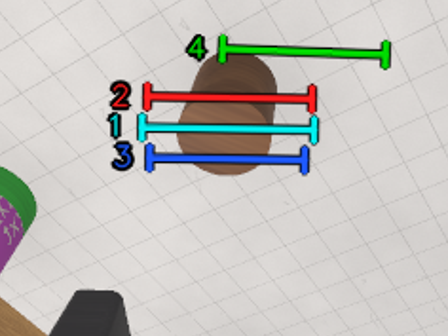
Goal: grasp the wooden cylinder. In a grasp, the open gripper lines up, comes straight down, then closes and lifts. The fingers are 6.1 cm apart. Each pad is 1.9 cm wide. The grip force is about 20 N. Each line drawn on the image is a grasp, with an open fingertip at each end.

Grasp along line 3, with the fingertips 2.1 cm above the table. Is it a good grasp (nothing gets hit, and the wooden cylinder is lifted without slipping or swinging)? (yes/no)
no
